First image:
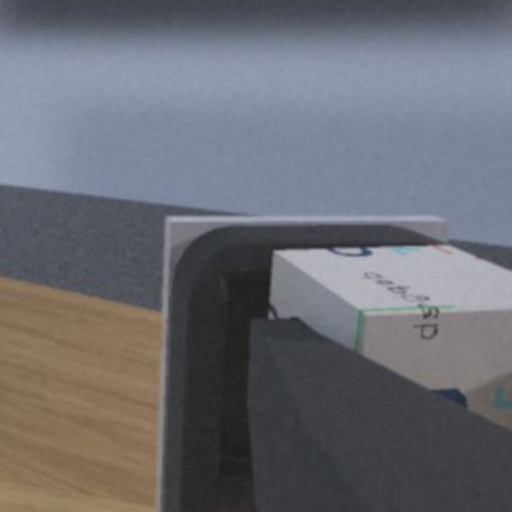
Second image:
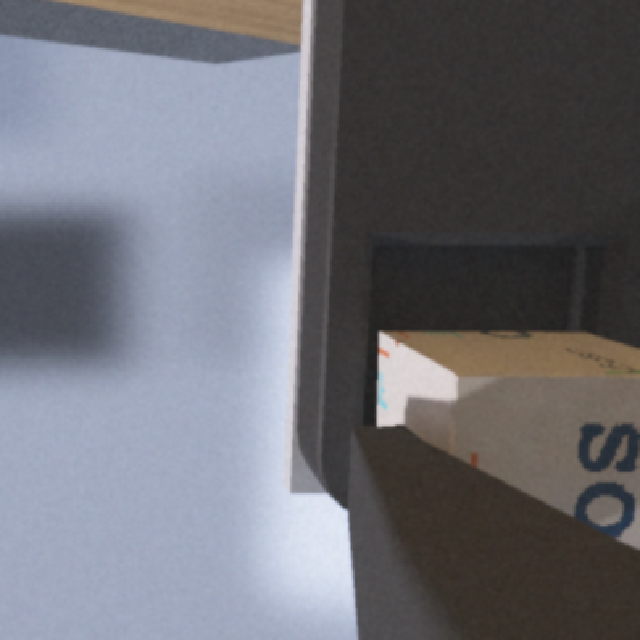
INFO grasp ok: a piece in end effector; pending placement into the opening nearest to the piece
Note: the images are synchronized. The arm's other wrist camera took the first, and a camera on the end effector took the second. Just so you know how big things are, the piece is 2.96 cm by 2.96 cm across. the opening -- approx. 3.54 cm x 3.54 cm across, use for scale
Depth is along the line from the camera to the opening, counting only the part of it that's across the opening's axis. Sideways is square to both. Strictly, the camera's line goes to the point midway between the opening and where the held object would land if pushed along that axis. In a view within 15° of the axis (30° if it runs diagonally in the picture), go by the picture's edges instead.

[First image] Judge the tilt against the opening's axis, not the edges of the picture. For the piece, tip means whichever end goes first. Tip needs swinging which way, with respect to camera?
Away from the camera.

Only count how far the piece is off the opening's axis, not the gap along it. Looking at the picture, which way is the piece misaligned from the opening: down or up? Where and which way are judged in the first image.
Up

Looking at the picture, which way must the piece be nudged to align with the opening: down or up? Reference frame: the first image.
Down

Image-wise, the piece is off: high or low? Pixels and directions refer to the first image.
High
